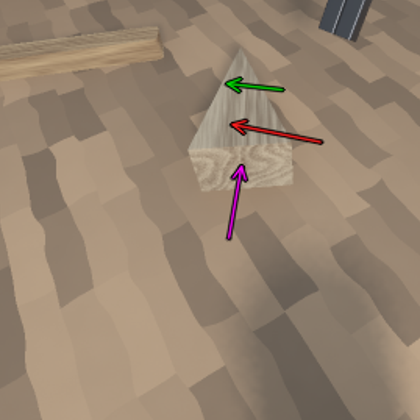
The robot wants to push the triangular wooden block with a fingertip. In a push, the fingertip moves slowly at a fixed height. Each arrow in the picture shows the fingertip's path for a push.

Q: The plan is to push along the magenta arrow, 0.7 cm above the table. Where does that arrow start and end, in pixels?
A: From (228, 238) to (241, 166)

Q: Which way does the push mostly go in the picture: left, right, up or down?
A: up

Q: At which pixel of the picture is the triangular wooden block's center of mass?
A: (243, 130)

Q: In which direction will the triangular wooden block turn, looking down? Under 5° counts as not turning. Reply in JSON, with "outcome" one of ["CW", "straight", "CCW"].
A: {"outcome": "straight"}
